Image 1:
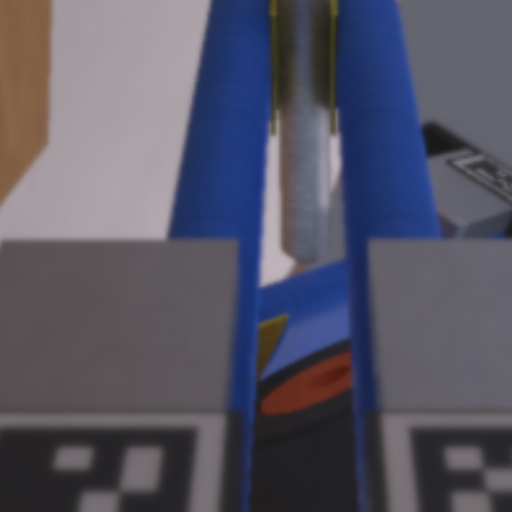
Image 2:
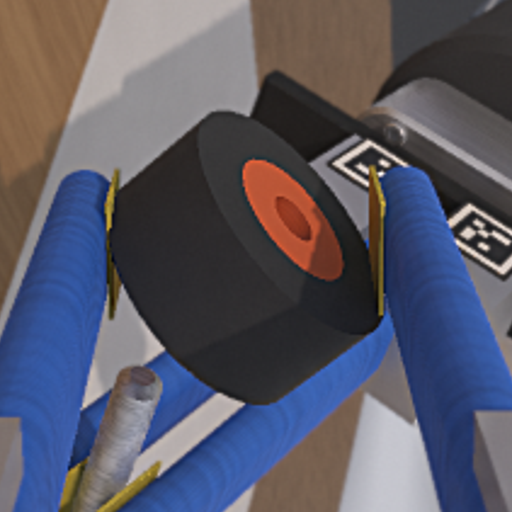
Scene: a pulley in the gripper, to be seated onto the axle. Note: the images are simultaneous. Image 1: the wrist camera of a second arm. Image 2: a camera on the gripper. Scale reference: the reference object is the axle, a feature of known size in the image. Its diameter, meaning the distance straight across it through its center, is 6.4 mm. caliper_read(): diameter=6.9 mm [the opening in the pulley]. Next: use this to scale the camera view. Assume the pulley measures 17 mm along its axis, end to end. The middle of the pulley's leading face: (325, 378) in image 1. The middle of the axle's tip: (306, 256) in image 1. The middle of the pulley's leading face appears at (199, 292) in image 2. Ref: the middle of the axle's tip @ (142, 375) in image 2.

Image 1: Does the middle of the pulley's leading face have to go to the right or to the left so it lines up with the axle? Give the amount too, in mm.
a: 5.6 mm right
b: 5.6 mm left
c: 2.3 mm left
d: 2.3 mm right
c
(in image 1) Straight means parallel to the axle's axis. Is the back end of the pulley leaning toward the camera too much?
Yes
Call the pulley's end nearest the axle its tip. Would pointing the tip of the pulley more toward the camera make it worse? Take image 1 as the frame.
No
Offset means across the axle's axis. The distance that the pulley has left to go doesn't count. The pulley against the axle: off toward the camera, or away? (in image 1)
toward the camera
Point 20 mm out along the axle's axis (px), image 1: (307, 397)
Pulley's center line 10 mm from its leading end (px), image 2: (254, 249)
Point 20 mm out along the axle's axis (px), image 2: (182, 265)
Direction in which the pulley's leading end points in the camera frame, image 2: [-0.71, 0.61, 0.34]
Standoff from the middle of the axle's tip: 15.3 mm
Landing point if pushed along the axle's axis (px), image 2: (168, 375)
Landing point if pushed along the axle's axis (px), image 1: (324, 268)
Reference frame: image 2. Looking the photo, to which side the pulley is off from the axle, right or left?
Right
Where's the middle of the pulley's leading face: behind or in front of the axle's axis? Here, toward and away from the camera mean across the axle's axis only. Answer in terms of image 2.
Behind
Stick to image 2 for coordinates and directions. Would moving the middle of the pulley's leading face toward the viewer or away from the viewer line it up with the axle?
Toward
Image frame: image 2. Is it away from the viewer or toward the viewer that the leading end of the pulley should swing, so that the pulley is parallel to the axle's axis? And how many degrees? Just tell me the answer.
9 deg away
